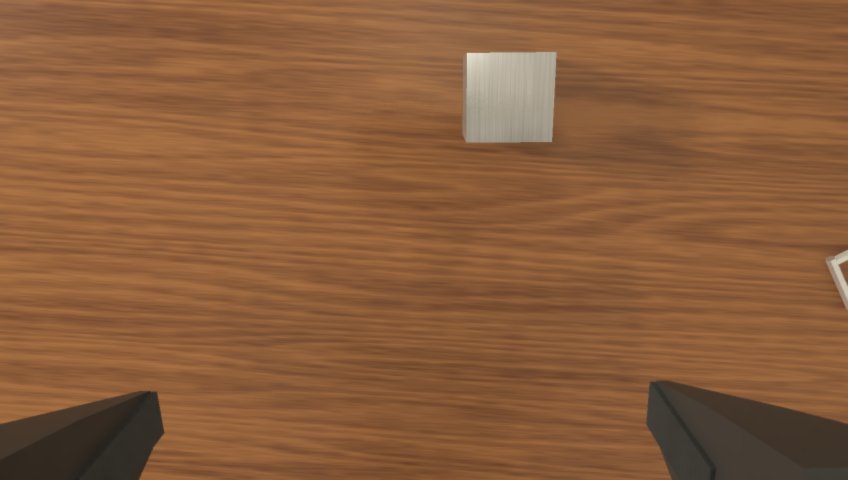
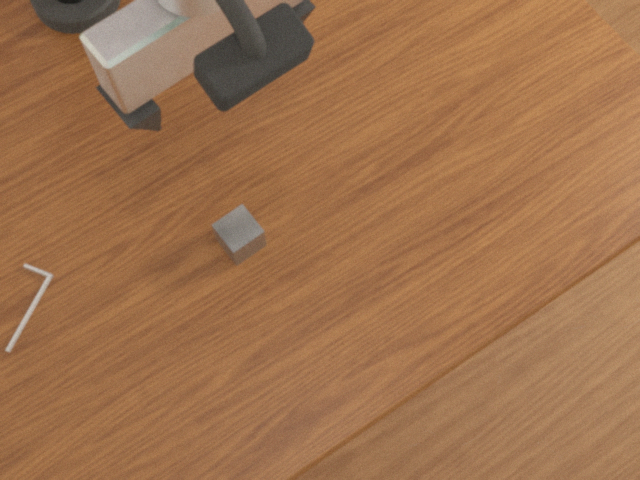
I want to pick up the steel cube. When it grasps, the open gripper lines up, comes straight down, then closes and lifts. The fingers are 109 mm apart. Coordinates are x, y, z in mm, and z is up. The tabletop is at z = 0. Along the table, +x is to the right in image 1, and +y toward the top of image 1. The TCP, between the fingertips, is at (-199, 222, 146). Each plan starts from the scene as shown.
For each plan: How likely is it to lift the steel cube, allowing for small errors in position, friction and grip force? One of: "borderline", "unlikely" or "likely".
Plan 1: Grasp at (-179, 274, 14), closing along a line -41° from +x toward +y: unlikely
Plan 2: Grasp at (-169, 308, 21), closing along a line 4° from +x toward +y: borderline
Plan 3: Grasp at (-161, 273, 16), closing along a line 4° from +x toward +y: likely
